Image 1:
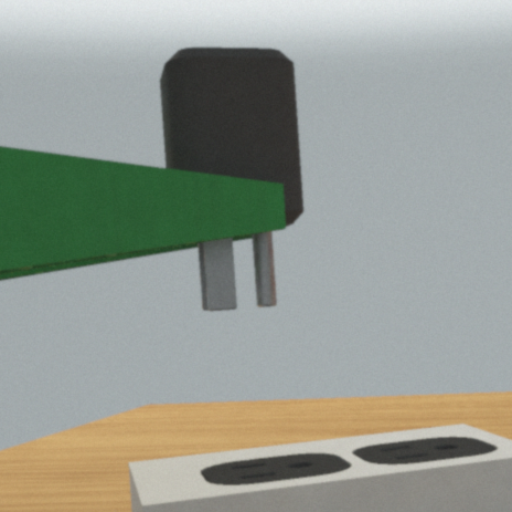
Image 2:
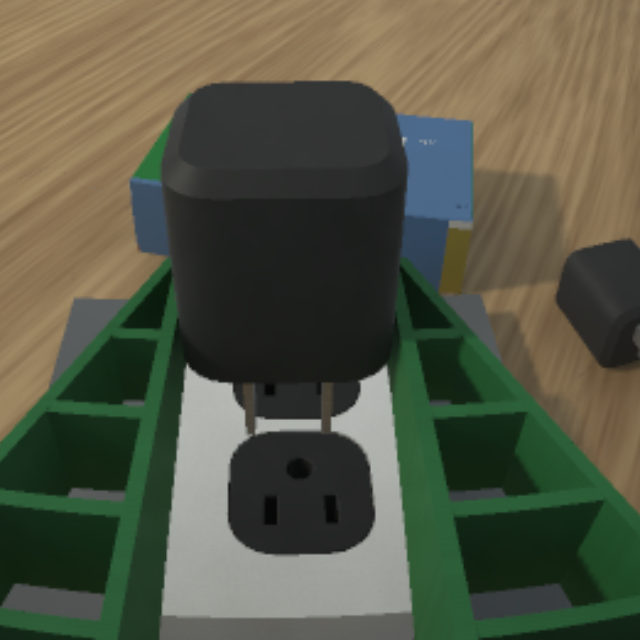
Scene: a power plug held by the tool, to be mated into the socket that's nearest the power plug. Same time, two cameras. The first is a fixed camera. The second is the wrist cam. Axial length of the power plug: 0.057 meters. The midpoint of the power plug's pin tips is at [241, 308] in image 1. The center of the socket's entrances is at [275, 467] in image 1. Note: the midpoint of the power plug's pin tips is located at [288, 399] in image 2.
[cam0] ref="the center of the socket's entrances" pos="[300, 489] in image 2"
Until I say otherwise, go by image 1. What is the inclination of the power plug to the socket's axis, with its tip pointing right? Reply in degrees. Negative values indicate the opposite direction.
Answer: 0
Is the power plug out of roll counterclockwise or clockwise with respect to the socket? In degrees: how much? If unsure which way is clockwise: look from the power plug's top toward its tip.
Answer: clockwise, 1 degree
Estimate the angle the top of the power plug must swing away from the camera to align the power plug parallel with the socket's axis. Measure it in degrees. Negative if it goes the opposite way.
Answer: -1
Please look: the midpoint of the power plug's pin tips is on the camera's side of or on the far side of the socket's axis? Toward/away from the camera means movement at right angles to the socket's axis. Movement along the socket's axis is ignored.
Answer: far side
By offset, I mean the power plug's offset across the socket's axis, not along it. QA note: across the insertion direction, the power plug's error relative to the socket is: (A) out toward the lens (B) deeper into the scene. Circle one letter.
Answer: B
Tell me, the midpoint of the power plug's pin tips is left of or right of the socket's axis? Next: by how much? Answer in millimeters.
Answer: left, 5.5 mm
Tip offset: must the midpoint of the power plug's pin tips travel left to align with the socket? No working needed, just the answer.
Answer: no
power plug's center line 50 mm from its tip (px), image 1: [226, 92]
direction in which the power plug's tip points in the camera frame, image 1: [0.07, 1.00, 0.02]
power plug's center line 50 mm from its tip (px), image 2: [284, 165]
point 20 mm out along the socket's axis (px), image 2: [301, 435]
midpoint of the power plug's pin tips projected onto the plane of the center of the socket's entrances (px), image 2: [288, 508]
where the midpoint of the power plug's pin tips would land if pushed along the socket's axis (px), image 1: [251, 468]
